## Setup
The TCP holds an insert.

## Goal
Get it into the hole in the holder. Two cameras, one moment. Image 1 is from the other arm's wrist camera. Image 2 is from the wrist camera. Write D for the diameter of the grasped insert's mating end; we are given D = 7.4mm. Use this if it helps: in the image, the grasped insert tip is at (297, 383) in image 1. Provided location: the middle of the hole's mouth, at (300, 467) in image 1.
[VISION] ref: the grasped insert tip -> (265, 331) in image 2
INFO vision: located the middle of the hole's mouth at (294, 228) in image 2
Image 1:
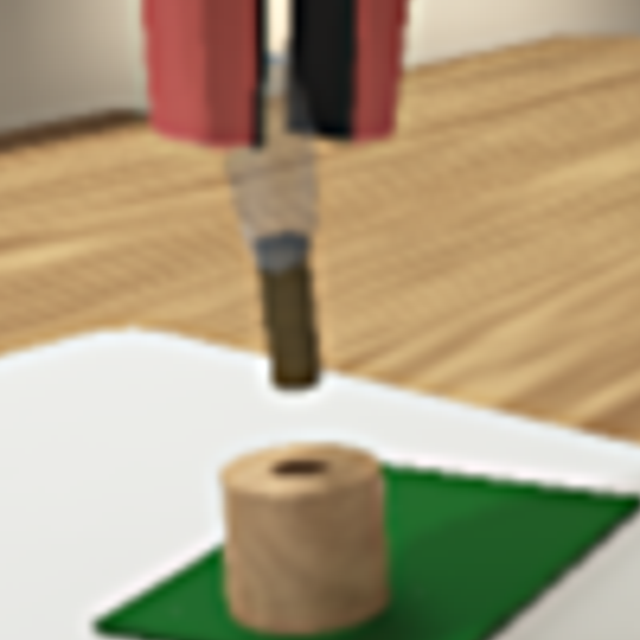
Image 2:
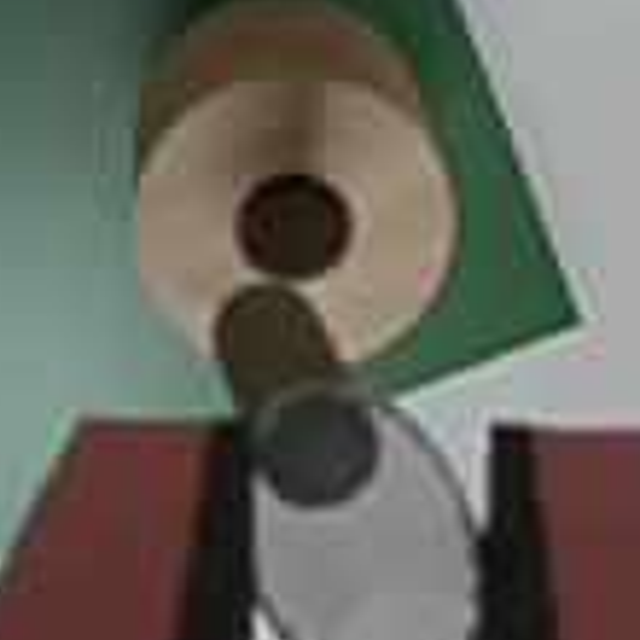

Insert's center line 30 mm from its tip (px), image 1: (274, 178)
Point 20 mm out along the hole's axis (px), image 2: (312, 346)
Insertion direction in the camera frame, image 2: [-0.12, -0.44, 0.89]
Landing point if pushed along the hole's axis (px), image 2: (258, 268)
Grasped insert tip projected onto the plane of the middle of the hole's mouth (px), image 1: (302, 458)
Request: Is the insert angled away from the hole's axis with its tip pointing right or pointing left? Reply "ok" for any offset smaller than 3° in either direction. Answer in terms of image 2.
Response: Left
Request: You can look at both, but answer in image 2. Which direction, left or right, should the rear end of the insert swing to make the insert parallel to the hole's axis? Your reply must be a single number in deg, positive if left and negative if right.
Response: 6
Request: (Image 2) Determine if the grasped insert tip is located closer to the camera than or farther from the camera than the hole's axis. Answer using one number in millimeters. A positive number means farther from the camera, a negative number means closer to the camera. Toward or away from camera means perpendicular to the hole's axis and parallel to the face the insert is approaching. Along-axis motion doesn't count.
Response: 3
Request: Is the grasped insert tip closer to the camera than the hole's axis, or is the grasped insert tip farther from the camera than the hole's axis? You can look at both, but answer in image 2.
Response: Farther
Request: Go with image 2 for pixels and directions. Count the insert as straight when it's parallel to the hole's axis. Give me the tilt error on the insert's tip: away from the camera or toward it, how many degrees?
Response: Away from the camera, 4°
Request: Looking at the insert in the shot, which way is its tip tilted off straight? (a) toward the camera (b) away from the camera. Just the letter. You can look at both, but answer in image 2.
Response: b
